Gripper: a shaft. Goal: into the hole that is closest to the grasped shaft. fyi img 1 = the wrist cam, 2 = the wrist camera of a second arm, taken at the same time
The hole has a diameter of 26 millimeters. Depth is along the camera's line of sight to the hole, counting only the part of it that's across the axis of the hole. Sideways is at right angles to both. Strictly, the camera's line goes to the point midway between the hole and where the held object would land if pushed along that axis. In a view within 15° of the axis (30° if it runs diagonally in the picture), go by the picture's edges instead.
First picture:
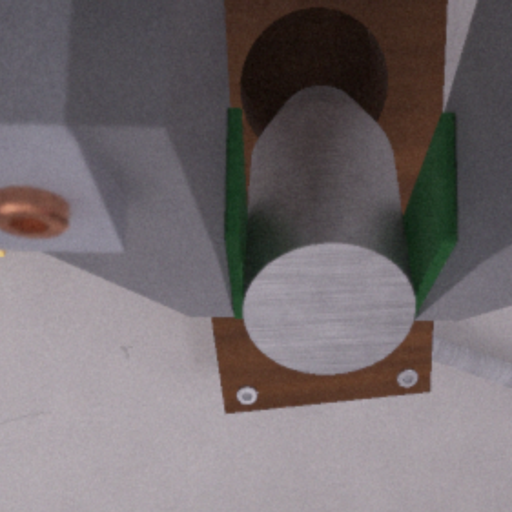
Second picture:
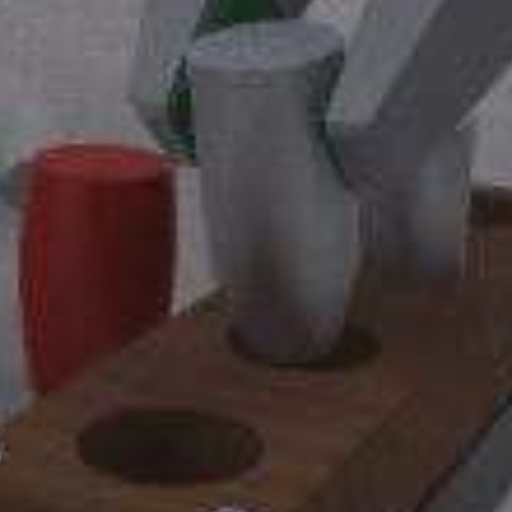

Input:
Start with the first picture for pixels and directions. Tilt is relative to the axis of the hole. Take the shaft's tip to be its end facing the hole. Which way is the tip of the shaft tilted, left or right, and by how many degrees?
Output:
Right, 8 degrees

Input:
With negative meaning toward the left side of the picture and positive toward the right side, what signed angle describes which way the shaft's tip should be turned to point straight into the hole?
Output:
-8°

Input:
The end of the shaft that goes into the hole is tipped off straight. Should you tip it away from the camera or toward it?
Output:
away

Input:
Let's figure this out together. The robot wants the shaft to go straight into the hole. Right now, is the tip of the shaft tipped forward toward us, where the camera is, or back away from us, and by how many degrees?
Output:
Forward toward us, 8 degrees.

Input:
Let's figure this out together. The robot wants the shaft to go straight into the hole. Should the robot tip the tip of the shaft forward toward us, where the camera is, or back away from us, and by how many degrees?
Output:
Back away from us, 8 degrees.

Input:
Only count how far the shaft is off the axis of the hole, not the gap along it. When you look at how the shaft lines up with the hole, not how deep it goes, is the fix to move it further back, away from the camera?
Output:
No

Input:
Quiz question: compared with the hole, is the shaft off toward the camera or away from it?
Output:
Away from it

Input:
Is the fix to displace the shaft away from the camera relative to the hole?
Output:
No
